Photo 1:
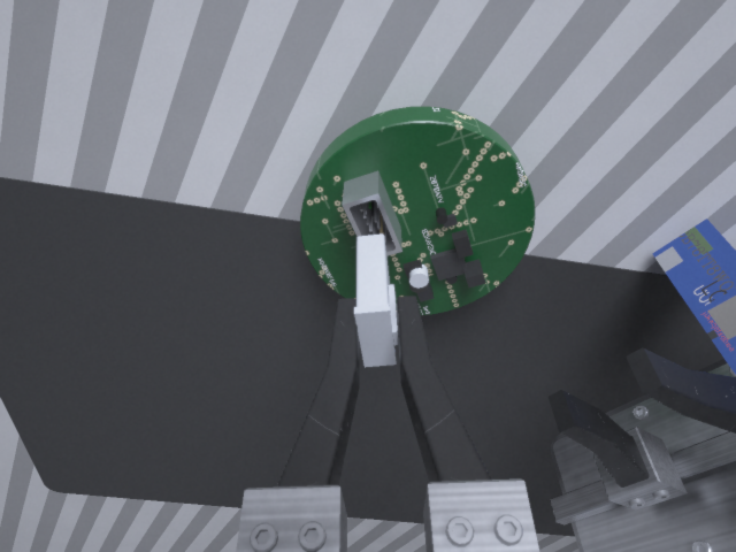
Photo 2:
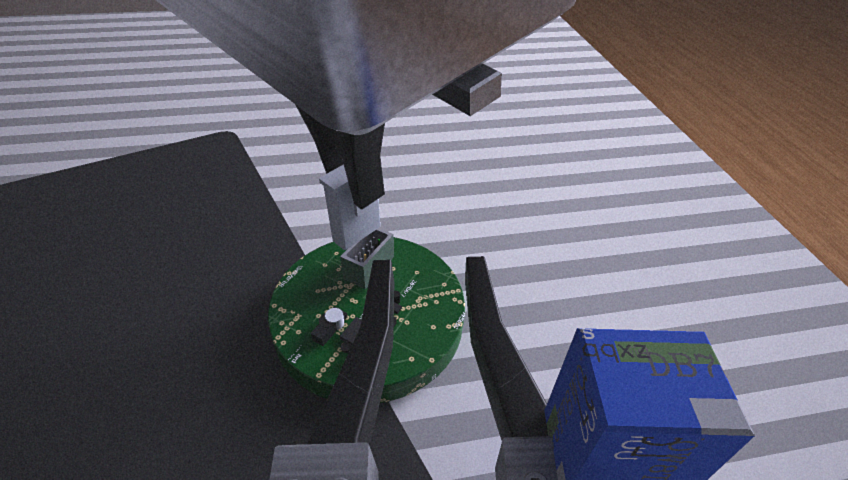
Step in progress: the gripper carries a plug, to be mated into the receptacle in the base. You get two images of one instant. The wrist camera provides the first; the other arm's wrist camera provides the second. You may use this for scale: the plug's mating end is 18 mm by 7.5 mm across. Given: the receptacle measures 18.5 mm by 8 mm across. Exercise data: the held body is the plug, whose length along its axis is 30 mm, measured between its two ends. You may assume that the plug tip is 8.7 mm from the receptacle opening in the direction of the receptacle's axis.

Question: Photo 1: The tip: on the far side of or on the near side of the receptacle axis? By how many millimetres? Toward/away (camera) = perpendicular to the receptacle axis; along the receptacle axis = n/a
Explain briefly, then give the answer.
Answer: Photo 1: tip at (373, 259), receptacle at (373, 229)
Photo 2: tip at (356, 233), receptacle at (367, 245)
Let g be the gap along the axis, d the offset away from photo 1's camera, and s the offset to the right in photo 1
s ≈ 0.2 mm
In photo 1 it looks 8.6 mm out along the axis: 0.57 g + 0.82 d = 8.6
In photo 2 it looks 4.6 mm out along the axis: 0.72 g - 0.37 d - 0.59 s = 4.6
Solving: g = 8.8 mm, d = 4.4 mm
=> Far side, 4.4 mm

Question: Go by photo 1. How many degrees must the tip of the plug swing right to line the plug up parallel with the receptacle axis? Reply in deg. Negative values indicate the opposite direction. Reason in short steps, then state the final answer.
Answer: Tip at (373, 259)
20 mm back along its center line: (375, 311)
If it were straight, that would be at (373, 309)
The difference has a component of 2.0 px right
At about 3.98 px/mm, that's 2.0 / 3.98 = 0.5 mm
Its rear end leans asin(0.5 / 20) = 1° that way, so its tip points left
=> 1

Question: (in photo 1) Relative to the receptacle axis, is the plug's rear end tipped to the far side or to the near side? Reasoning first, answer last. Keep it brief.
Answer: If it were straight, the plug would be seen about 38° from end-on
It's seen about 40° from end-on
Its rear end leans 40 - 38 = 2° to the far side, so its tip points to the near side
=> Far side

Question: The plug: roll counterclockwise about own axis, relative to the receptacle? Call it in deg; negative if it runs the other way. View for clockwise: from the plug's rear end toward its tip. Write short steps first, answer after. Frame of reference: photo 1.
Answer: Across its tip, its midline runs from (360, 261) to (387, 258)
Matched to the receptacle, that would run from (361, 263) to (386, 256)
So it's rolled about 14° clockwise
=> -14
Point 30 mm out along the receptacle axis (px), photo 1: (372, 299)
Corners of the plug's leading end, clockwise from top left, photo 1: (356, 235), (384, 233), (389, 282), (364, 284)
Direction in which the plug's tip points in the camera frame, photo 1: [-0.02, -0.67, 0.74]
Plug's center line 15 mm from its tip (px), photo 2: (353, 203)
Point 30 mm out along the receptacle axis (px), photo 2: (363, 183)
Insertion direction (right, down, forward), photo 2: [-0.03, 0.73, 0.69]
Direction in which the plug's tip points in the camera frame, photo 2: [-0.02, 0.70, 0.72]
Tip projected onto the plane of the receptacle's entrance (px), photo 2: (358, 250)
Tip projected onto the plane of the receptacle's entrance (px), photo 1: (373, 241)

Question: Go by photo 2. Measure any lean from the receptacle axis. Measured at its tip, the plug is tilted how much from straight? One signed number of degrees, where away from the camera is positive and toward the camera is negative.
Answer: +2°

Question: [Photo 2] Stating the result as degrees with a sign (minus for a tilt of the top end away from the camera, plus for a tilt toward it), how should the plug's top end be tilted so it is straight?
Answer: -2°
